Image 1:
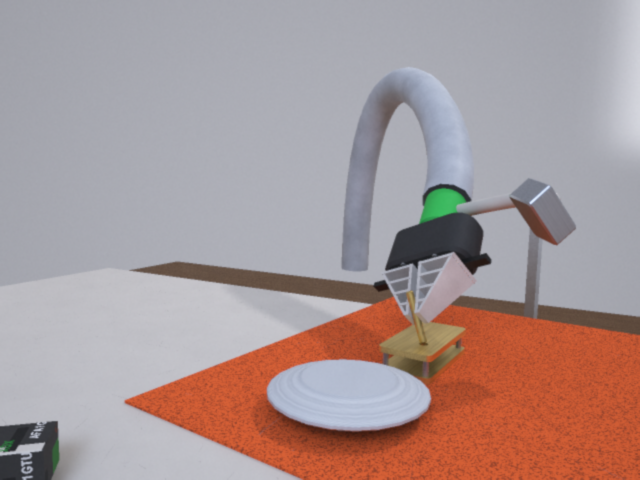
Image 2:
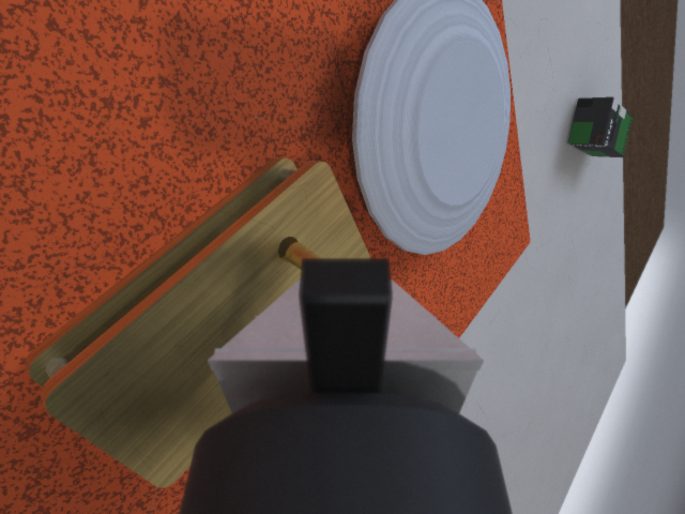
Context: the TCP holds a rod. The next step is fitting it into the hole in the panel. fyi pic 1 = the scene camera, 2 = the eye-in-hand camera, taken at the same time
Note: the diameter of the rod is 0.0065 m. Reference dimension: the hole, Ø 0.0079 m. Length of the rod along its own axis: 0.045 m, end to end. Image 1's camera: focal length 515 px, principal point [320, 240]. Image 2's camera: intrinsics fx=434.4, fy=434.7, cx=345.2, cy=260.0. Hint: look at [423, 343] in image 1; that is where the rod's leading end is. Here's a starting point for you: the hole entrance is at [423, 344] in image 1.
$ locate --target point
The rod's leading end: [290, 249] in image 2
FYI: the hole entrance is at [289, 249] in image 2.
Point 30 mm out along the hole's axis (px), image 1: [425, 309]
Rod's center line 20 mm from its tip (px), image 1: [417, 319]
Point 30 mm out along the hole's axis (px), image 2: [359, 272]
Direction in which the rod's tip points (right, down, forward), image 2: [-0.75, -0.48, 0.46]
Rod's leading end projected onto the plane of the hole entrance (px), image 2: [289, 249]
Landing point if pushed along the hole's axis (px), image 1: [423, 344]
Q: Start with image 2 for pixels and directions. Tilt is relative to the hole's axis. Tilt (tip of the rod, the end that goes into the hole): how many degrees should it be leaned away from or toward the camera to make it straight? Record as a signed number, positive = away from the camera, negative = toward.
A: 16°
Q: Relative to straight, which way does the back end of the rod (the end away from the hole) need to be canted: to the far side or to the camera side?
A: Camera side
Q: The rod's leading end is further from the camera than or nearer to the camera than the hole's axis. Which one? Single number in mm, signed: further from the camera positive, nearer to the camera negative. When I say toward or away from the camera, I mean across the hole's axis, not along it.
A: 0.0
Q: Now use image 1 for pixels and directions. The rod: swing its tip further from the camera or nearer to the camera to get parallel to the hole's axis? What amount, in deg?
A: 9 degrees further
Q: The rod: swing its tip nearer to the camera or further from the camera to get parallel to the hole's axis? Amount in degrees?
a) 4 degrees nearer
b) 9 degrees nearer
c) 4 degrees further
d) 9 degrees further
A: d
